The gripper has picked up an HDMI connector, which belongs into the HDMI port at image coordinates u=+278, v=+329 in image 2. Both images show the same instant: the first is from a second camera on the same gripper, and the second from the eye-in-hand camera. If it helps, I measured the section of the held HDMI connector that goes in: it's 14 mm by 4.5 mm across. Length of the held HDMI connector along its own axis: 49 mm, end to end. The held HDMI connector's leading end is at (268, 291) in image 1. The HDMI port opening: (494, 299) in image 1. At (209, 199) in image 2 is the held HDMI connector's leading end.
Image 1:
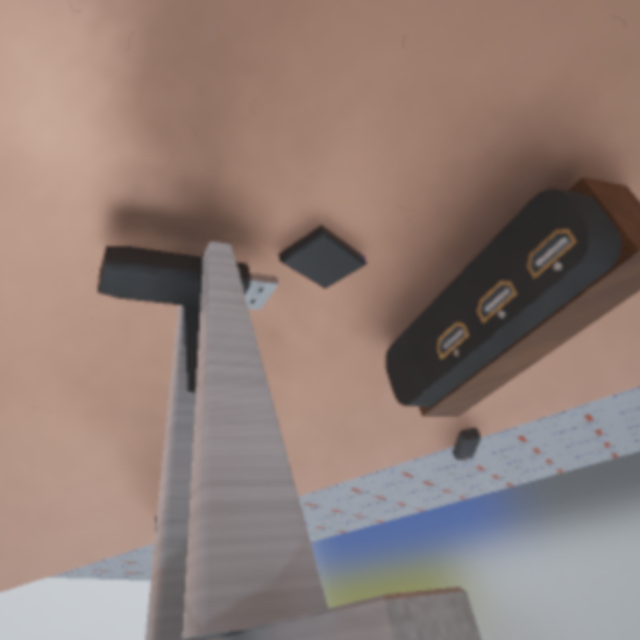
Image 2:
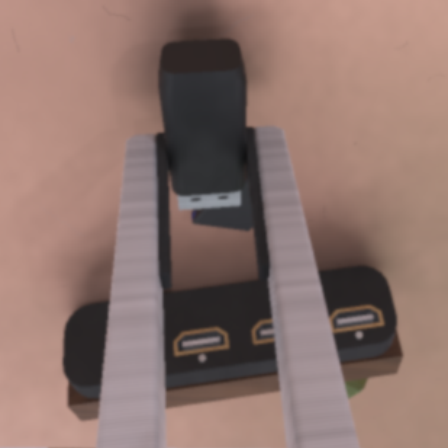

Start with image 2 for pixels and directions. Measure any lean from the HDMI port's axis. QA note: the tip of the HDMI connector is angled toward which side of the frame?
Left

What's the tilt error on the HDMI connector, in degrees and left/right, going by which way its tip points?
4° left

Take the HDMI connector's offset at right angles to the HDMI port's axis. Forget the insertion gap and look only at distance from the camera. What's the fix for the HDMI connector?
Move it toward the camera.

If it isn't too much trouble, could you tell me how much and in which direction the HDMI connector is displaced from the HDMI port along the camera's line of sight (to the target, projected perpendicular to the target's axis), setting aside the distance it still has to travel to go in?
7 mm away from the camera

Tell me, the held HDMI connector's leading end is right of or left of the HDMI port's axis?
Left

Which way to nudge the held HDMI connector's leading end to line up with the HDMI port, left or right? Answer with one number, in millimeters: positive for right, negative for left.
+14

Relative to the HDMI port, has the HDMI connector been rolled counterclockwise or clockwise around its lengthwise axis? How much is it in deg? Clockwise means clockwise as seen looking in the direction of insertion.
Clockwise, 1 degree
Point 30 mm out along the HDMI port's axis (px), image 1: (413, 293)
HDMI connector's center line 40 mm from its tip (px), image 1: (134, 274)
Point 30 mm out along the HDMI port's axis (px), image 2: (276, 289)
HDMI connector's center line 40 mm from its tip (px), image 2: (203, 88)
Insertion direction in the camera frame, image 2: [0.03, 0.60, 0.80]
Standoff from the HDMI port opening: 70 mm
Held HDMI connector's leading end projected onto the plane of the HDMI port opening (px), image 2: (231, 314)
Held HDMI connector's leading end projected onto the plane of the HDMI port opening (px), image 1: (460, 306)

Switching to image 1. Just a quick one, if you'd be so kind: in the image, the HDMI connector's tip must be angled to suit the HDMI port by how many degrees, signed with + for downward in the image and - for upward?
-3°

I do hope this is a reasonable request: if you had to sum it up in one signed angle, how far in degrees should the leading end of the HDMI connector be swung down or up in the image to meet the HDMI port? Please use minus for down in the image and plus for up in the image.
+3°

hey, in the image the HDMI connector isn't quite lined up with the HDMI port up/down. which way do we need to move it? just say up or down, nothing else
up

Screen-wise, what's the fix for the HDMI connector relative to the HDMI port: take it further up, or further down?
Take it further up on the screen.
